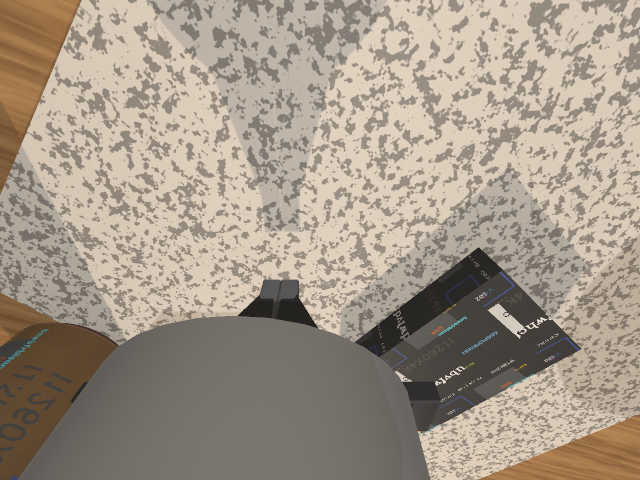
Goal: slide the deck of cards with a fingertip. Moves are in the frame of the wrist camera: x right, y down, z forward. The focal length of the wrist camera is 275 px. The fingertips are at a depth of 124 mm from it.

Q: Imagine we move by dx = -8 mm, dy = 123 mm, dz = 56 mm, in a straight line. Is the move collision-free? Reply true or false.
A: true

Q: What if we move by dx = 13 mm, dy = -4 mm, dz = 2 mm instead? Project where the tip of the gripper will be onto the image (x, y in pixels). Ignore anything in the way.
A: (310, 276)

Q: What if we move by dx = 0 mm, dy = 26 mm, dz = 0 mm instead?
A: (281, 344)

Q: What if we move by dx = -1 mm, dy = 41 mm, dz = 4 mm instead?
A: (281, 372)
